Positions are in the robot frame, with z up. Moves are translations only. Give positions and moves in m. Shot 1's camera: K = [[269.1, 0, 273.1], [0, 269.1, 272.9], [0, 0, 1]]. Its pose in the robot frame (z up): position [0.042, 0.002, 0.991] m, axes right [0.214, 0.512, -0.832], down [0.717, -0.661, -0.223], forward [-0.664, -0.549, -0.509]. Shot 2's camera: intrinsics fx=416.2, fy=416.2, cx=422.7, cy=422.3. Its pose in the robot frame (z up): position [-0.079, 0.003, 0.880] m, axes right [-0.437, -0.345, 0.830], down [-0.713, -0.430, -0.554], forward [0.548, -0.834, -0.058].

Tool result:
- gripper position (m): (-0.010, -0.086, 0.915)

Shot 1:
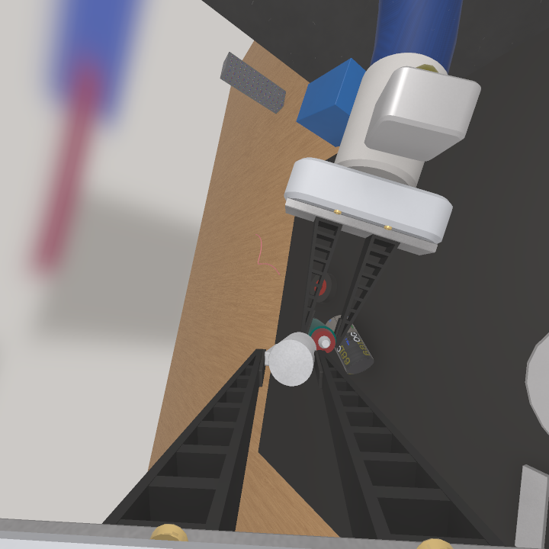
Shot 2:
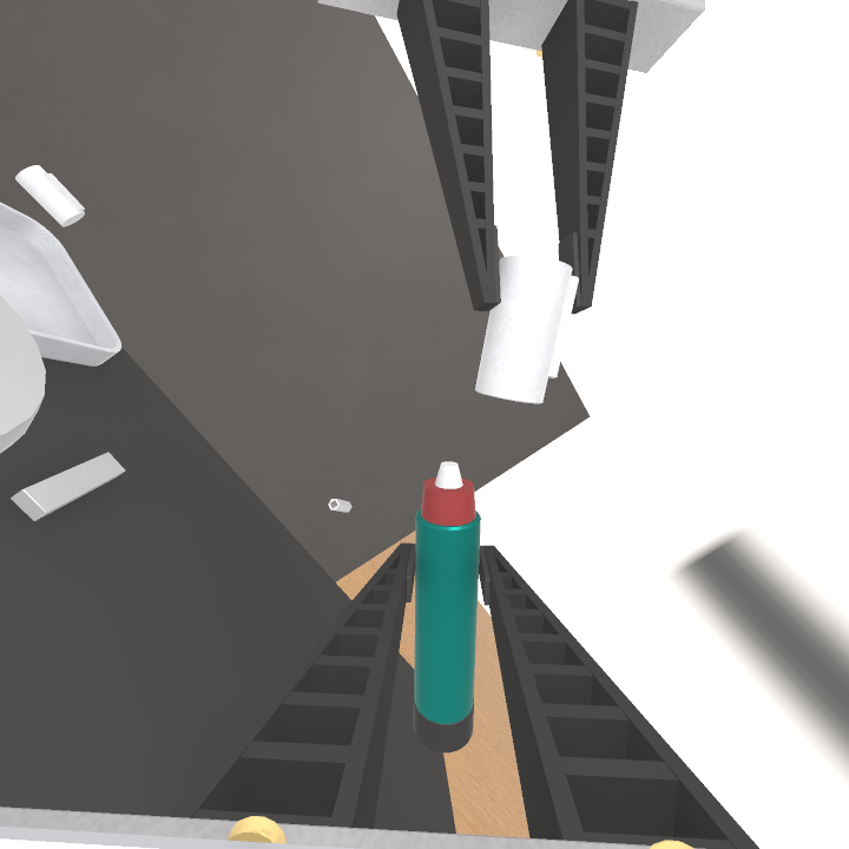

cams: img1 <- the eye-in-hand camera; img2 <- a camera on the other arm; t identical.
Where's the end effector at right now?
(-0.010, -0.086, 0.915)
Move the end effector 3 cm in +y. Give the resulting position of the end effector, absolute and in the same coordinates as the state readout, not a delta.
(-0.010, -0.056, 0.915)
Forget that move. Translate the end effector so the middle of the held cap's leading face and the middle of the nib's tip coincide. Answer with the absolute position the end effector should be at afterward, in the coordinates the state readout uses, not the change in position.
(-0.017, -0.087, 0.891)
